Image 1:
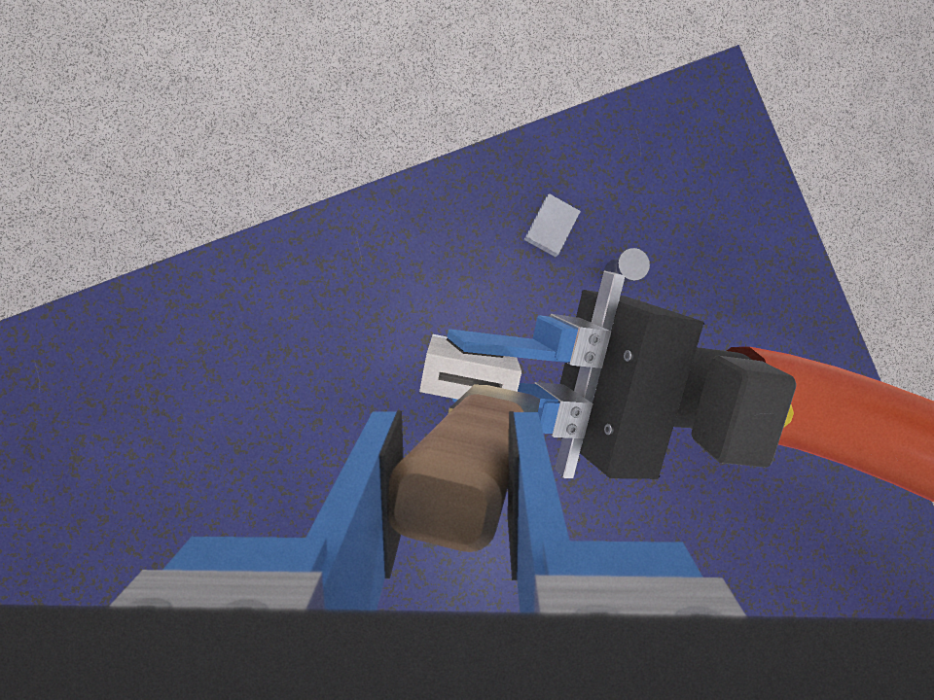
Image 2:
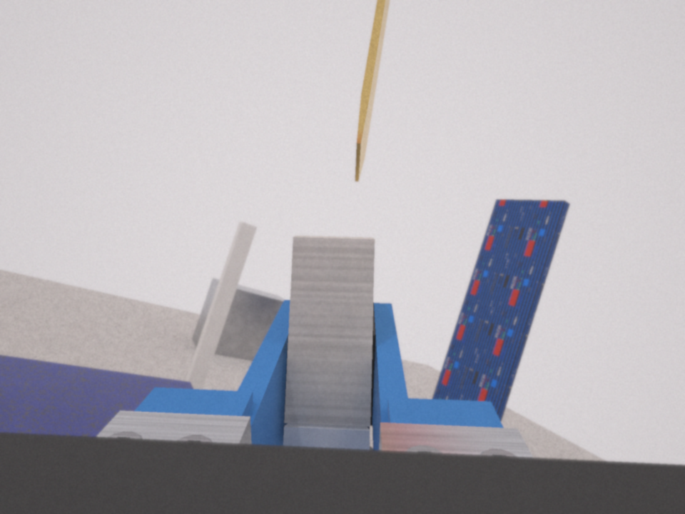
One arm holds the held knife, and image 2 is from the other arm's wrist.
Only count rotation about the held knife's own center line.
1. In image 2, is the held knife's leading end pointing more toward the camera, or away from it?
Toward
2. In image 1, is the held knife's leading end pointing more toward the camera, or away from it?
Away
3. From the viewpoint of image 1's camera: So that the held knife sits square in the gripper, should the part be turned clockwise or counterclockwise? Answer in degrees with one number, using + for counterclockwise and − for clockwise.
11
